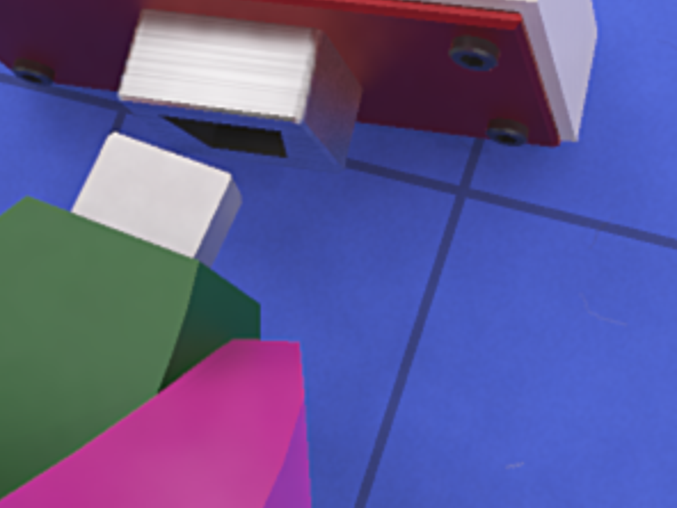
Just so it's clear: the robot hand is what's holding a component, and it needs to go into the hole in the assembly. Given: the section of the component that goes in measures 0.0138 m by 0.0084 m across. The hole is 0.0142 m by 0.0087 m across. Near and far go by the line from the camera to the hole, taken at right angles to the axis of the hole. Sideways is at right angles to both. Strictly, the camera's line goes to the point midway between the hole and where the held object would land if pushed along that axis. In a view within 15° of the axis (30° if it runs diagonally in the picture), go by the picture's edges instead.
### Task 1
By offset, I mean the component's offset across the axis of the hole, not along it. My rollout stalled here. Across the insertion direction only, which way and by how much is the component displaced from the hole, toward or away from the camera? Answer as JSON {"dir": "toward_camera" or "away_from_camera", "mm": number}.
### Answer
{"dir": "toward_camera", "mm": 9}

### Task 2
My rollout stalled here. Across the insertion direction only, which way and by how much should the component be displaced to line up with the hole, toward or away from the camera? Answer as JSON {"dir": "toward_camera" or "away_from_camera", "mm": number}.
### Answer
{"dir": "away_from_camera", "mm": 9}

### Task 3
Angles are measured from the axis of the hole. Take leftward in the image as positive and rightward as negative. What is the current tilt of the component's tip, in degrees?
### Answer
-10°

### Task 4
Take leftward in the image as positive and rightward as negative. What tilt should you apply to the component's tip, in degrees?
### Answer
10°

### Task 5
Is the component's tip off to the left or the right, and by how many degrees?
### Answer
The right, 10°

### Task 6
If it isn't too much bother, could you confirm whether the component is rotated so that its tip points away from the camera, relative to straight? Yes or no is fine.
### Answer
No

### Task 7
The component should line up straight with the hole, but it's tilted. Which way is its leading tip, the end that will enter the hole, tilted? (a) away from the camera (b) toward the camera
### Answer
b

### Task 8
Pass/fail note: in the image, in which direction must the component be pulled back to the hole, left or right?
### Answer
Right

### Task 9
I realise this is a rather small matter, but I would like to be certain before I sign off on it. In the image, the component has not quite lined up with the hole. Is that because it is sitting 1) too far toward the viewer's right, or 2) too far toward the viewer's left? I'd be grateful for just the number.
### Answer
2
